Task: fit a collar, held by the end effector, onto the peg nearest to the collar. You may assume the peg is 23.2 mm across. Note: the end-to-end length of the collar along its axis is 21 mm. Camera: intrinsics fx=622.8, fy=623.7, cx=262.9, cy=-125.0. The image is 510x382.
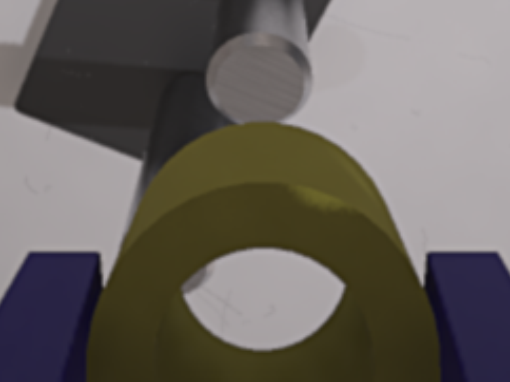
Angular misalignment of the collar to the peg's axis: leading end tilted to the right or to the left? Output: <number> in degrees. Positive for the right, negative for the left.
0
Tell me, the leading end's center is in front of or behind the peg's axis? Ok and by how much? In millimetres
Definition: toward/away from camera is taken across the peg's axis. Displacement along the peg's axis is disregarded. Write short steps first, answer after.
Leading end at (262, 259), peg at (259, 86)
Gap along the axis ≈ 45.3 mm
Pushed straight on, it lands at (263, 81)
Its miss has a component of 4.7 px toward the viewer
Scale that way ≈ 4.14 px/mm
Offset = 4.7 / 4.14 = 1.1 mm
Answer: 1.1 mm in front
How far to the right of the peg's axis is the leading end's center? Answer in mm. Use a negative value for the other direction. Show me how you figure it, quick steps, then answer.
Leading end at (262, 259), peg at (259, 86)
Gap along the axis ≈ 45.3 mm
Pushed straight on, it lands at (263, 81)
Its miss has a component of 3.3 px to the right
Scale that way ≈ 4.66 px/mm
Offset = 3.3 / 4.66 = 0.7 mm
Answer: 0.7
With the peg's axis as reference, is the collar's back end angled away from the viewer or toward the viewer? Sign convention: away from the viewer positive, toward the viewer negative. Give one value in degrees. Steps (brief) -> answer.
If it were straight, the collar would be seen about 46° from end-on
It's seen about 28° from end-on
Its back end leans 46 - 28 = 18° toward the viewer, so its leading end points away from the viewer
Answer: -18
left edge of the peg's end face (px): (215, 85)
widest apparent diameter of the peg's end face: 89 px
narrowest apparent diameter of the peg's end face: 79 px
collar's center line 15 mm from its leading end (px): (263, 328)
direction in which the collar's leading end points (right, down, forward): [-0.01, 0.07, 1.00]
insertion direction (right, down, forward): [0.00, -0.25, 0.97]
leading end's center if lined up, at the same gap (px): (257, 266)
